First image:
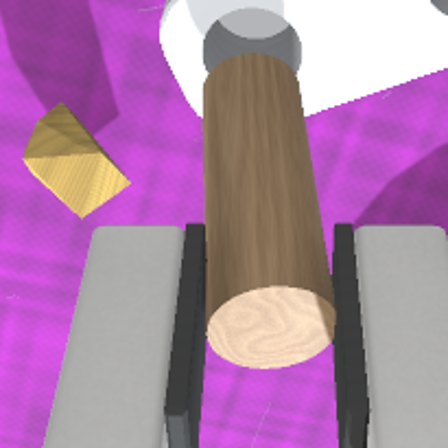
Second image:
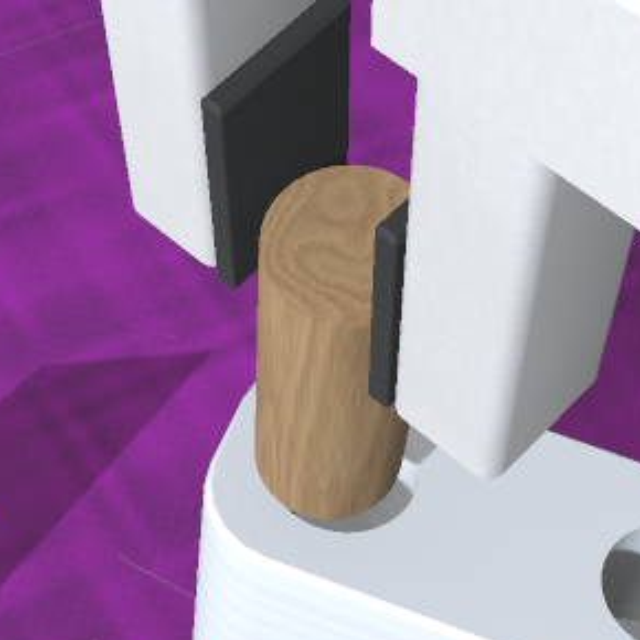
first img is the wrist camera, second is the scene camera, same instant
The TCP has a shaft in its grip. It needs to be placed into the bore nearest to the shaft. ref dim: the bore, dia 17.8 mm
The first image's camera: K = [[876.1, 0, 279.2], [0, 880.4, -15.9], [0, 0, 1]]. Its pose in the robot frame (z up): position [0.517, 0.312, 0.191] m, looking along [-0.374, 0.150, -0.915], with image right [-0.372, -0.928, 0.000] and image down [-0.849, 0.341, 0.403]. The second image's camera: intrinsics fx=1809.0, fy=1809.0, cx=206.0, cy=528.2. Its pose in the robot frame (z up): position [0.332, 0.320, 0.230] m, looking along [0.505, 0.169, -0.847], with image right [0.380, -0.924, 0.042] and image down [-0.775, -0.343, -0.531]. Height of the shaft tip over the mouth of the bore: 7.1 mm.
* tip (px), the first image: x=251, y=92
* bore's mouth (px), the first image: x=252, y=53
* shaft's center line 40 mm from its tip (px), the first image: x=269, y=290
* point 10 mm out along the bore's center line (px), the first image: x=250, y=82
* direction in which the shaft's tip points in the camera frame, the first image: [-0.09, -0.55, 0.83]
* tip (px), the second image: x=328, y=451
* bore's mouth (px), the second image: x=343, y=468
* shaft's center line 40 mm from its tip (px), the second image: x=348, y=276
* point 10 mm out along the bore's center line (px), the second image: x=352, y=418
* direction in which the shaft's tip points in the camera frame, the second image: [0.02, 0.37, 0.93]
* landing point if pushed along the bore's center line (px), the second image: x=322, y=485
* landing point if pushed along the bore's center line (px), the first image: x=252, y=71
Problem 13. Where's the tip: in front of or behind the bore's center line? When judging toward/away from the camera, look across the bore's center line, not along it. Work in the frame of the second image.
in front
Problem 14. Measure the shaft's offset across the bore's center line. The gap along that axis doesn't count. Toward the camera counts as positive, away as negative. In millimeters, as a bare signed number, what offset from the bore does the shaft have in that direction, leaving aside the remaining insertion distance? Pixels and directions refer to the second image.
2.9
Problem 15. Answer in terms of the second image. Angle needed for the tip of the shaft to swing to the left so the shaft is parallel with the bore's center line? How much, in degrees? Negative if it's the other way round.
1
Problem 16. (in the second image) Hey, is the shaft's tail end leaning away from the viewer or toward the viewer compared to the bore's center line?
toward
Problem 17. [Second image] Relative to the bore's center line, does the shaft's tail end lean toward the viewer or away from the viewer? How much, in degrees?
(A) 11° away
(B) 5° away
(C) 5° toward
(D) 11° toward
D
